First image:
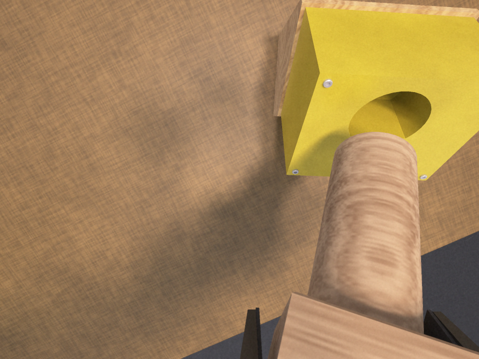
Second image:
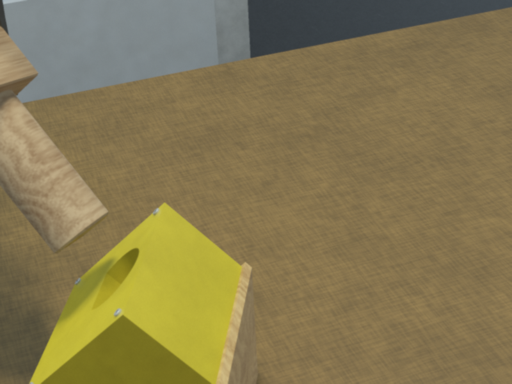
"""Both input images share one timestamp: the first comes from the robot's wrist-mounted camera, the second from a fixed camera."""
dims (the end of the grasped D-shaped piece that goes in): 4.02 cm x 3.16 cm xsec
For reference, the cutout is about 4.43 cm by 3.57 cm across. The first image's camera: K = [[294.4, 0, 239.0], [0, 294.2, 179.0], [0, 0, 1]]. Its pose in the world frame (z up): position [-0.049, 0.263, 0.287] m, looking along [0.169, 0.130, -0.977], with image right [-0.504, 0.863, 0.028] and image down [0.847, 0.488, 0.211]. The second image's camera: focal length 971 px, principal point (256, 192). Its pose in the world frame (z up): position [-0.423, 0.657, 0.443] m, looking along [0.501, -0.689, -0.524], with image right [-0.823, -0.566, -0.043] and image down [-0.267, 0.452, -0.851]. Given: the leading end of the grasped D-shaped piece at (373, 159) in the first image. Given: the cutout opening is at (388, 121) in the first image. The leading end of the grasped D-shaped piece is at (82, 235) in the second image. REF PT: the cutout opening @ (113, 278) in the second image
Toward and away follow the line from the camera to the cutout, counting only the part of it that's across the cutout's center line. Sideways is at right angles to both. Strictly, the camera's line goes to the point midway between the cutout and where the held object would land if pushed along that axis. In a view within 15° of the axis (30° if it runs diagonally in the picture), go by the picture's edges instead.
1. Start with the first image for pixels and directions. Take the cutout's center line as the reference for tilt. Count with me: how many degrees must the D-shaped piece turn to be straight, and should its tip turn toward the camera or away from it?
13 degrees, toward the camera.
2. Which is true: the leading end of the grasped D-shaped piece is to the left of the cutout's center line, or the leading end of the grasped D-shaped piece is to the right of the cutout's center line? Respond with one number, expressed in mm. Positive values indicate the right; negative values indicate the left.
-13.1
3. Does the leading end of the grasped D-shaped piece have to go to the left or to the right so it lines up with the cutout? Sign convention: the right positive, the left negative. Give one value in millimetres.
13.1
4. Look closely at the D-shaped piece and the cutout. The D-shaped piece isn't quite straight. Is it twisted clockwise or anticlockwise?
anticlockwise
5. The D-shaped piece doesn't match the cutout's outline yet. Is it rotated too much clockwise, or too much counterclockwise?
It's rotated too much counterclockwise.
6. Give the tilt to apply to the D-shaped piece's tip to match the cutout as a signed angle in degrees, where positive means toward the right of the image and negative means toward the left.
-13°
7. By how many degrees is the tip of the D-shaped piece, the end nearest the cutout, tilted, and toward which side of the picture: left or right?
13° to the right
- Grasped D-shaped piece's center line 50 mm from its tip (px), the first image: (366, 240)
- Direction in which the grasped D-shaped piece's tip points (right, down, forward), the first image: [0.32, -0.75, 0.57]
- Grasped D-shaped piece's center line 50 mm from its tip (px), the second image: (27, 166)
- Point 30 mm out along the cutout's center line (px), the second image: (72, 246)
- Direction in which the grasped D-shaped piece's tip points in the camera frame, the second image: [0.62, 0.78, 0.03]
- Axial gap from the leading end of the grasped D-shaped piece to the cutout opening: 27.5 mm
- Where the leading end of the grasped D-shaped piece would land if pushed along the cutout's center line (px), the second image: (118, 264)
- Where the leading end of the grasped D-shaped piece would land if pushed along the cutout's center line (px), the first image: (361, 121)
